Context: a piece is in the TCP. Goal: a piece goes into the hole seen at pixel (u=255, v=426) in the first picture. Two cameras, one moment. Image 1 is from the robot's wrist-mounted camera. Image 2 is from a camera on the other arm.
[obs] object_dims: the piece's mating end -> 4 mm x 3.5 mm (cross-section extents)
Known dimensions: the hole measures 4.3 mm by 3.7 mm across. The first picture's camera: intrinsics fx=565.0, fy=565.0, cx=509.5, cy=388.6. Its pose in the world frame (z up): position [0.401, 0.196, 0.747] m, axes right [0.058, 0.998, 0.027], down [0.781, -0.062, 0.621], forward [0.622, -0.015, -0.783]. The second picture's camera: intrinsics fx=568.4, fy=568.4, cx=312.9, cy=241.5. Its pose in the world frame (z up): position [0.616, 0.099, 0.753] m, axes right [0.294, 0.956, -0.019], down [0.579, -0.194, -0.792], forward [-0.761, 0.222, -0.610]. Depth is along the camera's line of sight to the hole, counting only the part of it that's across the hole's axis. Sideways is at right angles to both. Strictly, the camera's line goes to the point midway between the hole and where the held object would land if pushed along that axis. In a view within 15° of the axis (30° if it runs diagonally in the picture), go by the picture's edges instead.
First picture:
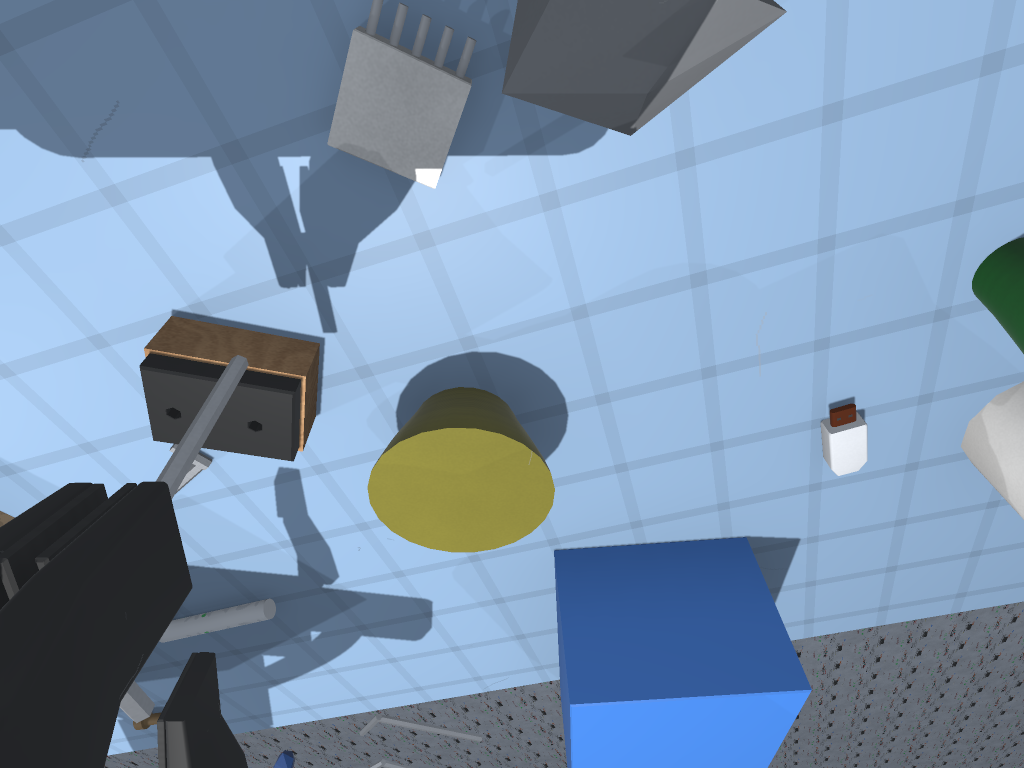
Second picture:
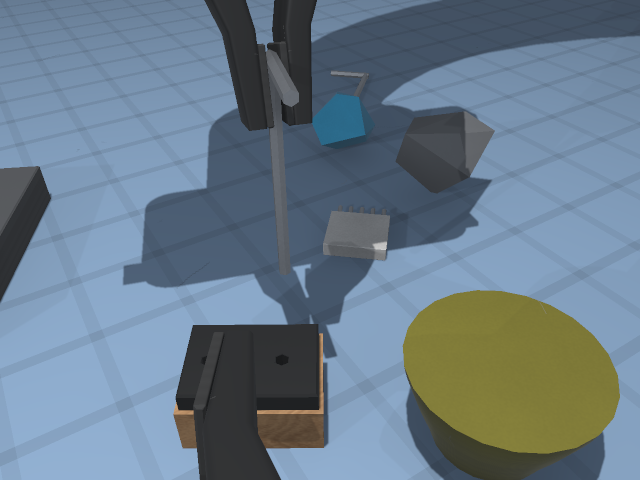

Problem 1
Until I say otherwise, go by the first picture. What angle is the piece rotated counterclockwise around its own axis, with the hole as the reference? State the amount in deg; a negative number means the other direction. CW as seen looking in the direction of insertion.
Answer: 14
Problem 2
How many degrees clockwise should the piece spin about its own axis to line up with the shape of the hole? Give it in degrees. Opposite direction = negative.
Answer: 14
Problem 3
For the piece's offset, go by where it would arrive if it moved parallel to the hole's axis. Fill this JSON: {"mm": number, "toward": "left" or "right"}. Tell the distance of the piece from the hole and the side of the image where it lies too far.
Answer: {"mm": 10.6, "toward": "left"}
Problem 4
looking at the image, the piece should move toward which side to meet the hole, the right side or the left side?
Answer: the right side
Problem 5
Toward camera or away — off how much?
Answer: 27.8 mm toward the camera.
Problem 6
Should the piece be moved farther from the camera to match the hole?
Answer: Yes
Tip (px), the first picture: [240, 361]
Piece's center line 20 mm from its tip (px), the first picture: [208, 414]
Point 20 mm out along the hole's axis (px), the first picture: [229, 478]
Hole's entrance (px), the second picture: [281, 359]
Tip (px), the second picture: [284, 271]
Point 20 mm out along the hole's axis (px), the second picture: [277, 310]
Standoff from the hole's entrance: 0.0083 m
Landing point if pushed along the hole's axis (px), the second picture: [286, 290]
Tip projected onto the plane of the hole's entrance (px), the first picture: [252, 341]
